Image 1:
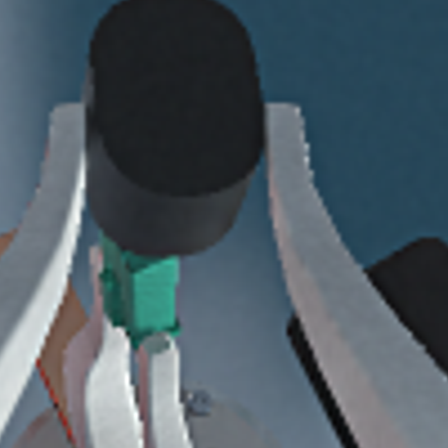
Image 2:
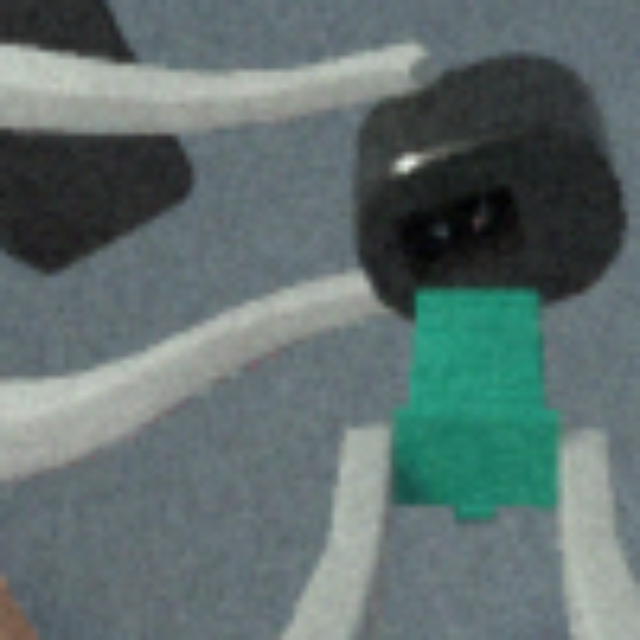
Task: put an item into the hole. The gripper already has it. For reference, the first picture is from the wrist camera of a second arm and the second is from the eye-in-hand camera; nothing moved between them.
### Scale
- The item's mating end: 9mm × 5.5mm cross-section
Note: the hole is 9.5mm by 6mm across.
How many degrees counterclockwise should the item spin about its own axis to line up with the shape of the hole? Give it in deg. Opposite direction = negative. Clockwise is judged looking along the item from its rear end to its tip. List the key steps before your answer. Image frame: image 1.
Across its tip, its midline runs from (112, 238) to (159, 217)
Matched to the hole, that would run from (110, 231) to (162, 224)
So it's rolled about 17° clockwise
Answer: 17

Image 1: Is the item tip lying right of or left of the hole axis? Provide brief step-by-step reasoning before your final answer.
Tip at (136, 228), hole at (166, 181)
Gap along the axis ≈ 12.7 mm
Pushed straight in, it lands at (149, 180)
Its miss has a component of 17.1 px left
Scale that way ≈ 10.04 px/mm
Offset = 17.1 / 10.04 = 1.7 mm
Answer: left

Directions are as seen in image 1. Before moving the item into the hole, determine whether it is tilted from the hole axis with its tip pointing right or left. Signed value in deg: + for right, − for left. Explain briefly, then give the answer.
Tip at (136, 228)
20 mm back along its center line: (139, 292)
If it were straight, that would be at (119, 291)
The difference has a component of 19.3 px right
At about 8.54 px/mm, that's 19.3 / 8.54 = 2.3 mm
Its rear end leans asin(2.3 / 20) = 7° that way, so its tip points left
Answer: -7

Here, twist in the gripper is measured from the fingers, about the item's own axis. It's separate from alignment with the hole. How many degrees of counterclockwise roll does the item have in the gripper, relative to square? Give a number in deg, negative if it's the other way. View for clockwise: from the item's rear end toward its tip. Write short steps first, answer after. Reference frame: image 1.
Across its tip, its midline runs from (112, 238) to (159, 217)
Square in the fingers, that would run from (112, 238) to (159, 217)
So it's rolled about 0°
Answer: 0

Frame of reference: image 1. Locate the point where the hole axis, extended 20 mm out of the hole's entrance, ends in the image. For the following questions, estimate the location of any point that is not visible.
(145, 253)

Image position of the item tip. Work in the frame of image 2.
(478, 326)

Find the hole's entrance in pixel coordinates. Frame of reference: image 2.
(460, 234)

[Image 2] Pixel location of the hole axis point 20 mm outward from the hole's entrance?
(471, 353)

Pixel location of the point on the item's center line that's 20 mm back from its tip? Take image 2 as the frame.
(477, 433)

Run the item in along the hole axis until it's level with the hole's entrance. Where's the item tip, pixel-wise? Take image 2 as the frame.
(471, 252)
